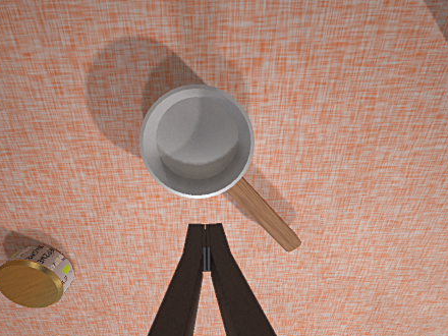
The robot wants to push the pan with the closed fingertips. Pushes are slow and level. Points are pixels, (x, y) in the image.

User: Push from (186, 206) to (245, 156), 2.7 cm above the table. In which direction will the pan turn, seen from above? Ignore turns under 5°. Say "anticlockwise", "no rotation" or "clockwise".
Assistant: anticlockwise
